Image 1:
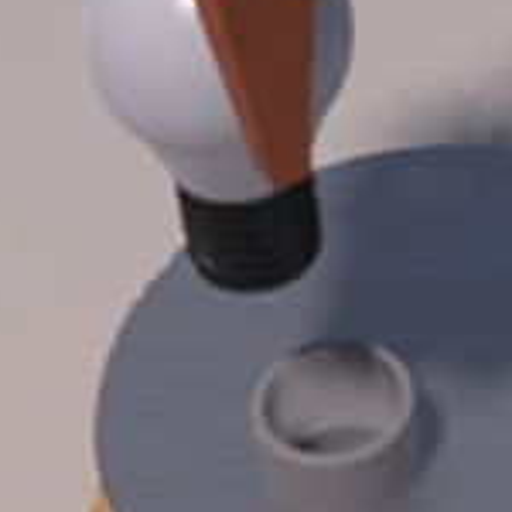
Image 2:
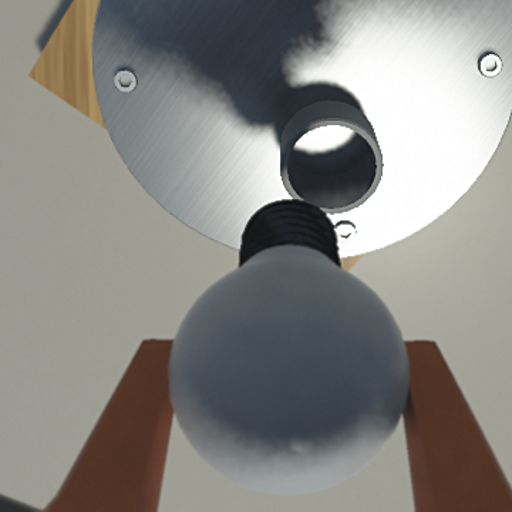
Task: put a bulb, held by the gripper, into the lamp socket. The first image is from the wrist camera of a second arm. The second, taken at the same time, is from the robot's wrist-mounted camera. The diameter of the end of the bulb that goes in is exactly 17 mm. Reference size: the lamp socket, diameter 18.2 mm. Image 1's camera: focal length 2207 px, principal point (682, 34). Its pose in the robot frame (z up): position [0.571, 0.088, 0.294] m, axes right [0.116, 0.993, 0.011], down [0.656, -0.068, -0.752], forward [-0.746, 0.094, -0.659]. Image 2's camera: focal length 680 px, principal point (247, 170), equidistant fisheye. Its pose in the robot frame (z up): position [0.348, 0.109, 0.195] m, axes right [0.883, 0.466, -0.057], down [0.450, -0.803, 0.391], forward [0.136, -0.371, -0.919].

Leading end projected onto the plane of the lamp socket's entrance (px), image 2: (289, 184)
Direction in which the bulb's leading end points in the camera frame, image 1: [-0.01, 0.75, 0.66]
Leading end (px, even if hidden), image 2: (289, 240)
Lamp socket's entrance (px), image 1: (332, 398)
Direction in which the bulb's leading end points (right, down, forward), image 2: [0.06, -0.39, 0.92]
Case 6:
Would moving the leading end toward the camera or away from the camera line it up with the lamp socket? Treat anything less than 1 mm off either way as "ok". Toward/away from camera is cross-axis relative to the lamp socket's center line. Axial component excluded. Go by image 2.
Toward
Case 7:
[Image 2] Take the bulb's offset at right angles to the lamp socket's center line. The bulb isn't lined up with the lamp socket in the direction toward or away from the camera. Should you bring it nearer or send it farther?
Nearer
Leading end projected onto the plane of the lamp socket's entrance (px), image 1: (277, 370)
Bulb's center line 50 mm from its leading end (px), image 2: (287, 454)
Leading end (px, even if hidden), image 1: (256, 248)
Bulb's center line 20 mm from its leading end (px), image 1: (237, 132)
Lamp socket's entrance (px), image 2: (331, 168)
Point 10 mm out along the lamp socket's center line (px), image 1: (325, 348)
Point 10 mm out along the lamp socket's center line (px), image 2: (335, 189)
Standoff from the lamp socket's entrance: 23.4 mm
